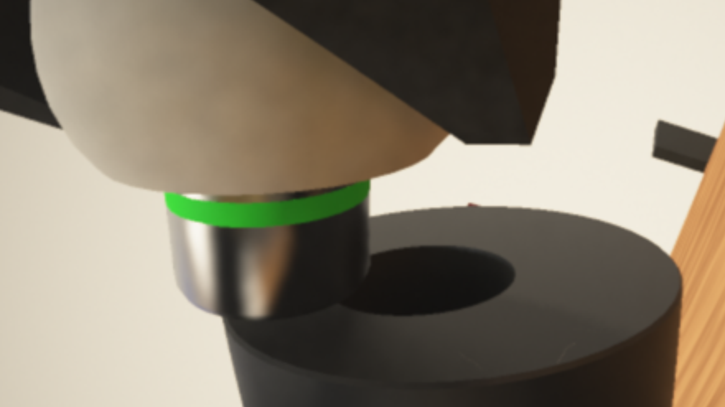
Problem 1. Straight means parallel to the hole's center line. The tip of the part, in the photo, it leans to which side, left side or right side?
left

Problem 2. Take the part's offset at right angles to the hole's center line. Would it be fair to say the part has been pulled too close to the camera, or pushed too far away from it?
pulled

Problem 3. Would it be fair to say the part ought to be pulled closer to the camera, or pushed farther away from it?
pushed

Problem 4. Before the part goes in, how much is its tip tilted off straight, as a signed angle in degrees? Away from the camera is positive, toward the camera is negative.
+5°

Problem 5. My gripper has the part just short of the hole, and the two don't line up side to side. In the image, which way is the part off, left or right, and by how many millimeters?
Left, 18 mm

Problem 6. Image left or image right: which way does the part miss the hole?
Image left
